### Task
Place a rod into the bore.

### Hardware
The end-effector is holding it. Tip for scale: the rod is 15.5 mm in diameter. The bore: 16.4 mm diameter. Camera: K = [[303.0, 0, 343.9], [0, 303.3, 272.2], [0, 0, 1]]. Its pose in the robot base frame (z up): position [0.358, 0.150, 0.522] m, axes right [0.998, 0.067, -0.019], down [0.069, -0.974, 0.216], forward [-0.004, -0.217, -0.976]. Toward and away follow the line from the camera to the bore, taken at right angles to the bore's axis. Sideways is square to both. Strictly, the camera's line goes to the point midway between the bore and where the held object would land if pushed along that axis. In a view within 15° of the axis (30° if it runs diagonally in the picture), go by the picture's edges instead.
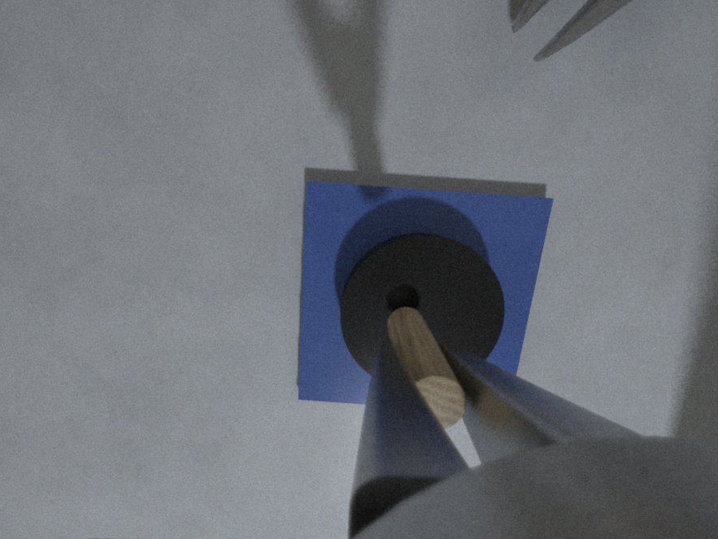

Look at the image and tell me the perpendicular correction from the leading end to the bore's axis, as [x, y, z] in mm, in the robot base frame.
[5.1, 0.1, 0.0]
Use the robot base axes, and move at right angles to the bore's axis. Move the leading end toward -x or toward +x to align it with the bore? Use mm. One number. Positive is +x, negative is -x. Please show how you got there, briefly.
Move to the right ≈ 4.4 mm, along [0.85, 0.53, 0.00]
Move further from the camera ≈ 2.6 mm, along [0.53, -0.85, 0.00]
x: 4.4 × 0.85 + 2.6 × 0.53 = 5.1 mm
=> +5.1
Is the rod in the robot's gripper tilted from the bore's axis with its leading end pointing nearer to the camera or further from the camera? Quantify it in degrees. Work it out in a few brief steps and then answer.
If it were straight, the rod would be seen about 24° from end-on
It's seen about 23° from end-on
Its tail end leans 24 - 23 = 1° nearer to the camera, so its leading end points further from the camera
=> Further, 1°
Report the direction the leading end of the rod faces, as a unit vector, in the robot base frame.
[0.04, 0.00, -1.00]
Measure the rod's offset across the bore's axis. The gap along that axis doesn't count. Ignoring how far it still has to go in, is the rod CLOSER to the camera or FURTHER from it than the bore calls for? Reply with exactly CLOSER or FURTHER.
CLOSER
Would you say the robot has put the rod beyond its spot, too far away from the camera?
No
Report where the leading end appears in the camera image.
(405, 324)
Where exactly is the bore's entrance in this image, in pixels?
(404, 301)
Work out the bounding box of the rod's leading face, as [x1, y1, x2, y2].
[387, 307, 424, 341]
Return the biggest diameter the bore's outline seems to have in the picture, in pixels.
31 px
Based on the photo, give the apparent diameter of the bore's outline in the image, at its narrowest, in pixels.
29 px
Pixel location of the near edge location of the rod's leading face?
(397, 309)
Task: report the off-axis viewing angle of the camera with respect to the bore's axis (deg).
20°
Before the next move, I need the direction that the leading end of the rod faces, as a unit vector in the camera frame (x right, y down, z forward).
[0.05, -0.21, 0.98]
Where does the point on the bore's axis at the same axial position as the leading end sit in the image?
(417, 325)
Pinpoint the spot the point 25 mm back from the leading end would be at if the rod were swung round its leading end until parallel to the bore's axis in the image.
(418, 352)
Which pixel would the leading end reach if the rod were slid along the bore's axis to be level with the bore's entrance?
(394, 300)
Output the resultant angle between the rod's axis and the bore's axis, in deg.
2°
